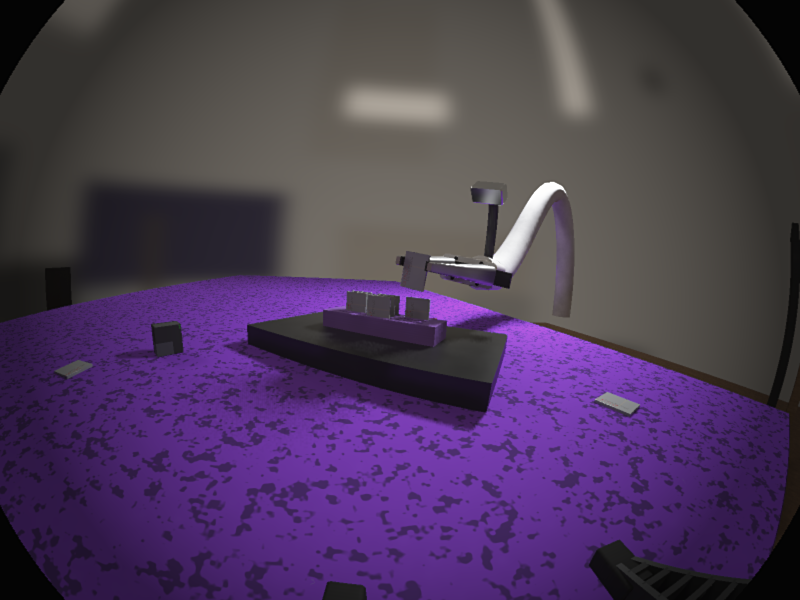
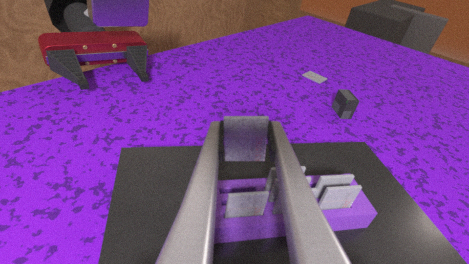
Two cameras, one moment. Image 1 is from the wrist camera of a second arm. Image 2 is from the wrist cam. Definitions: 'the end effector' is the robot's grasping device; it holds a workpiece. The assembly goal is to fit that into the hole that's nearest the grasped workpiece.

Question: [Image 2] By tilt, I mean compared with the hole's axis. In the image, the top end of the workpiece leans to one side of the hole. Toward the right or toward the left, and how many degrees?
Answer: Toward the left, 7°

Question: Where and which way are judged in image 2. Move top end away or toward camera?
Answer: away

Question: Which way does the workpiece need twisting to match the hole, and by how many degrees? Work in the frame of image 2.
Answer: Counterclockwise, 11°

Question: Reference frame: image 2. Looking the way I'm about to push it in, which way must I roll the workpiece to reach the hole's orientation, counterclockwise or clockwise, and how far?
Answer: Counterclockwise, 11°.
